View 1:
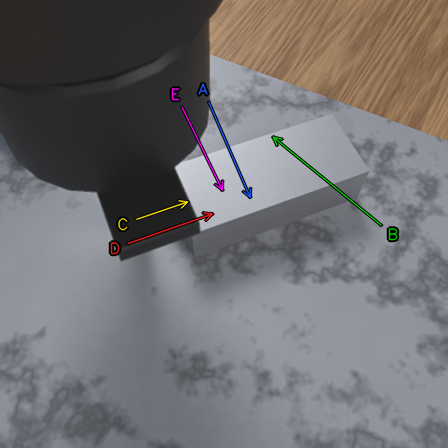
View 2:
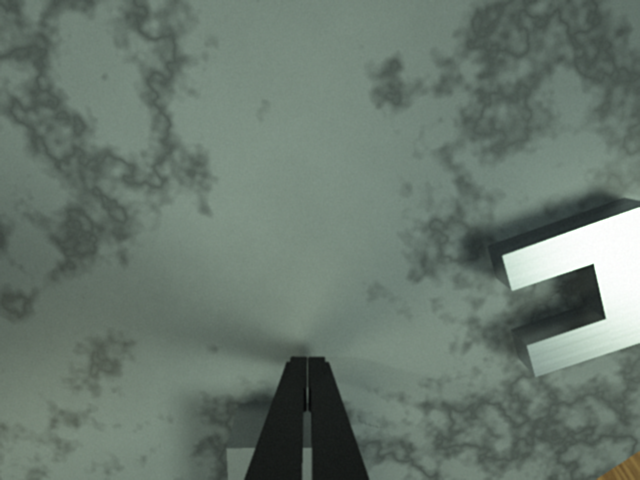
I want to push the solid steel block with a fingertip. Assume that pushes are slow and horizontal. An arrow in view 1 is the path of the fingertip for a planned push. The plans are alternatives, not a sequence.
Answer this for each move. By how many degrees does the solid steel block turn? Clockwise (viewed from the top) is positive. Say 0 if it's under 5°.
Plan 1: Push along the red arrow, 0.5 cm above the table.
0
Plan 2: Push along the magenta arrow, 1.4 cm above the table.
-26
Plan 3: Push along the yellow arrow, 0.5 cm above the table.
0
